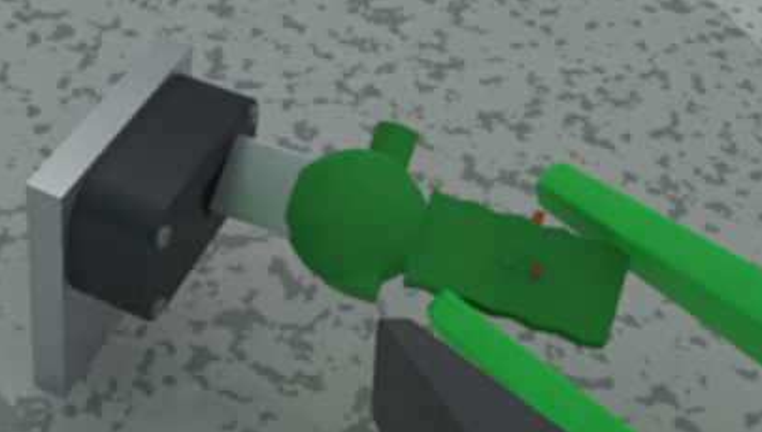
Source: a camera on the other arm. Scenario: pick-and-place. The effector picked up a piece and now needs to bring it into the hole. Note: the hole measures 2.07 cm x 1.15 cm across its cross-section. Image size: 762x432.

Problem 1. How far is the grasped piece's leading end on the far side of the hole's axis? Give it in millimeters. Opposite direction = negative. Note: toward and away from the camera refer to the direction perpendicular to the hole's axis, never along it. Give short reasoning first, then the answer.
Tip at (225, 176), hole at (220, 182)
Gap along the axis ≈ 0.6 mm
Pushed straight in, it lands at (223, 175)
Its miss has a component of 0.7 px away from the camera
Scale that way ≈ 1.22 px/mm
Offset = 0.7 / 1.22 = 0.6 mm
So: +0.6
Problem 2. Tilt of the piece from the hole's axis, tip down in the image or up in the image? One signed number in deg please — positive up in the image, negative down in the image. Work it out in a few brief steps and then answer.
Tip at (225, 176)
50 mm back along its center line: (453, 249)
If it were straight, that would be at (449, 259)
The difference has a component of 11.0 px up in the image
At about 4.87 px/mm, that's 11.0 / 4.87 = 2.3 mm
Its tail end leans asin(2.3 / 50) = 3° that way, so its tip points down in the image
So: -3
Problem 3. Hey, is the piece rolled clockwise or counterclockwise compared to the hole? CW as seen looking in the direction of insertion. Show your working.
Across its tip, its midline runs from (212, 212) to (239, 141)
Matched to the hole, that would run from (211, 200) to (239, 153)
So it's rolled about 34° counterclockwise
So: Counterclockwise
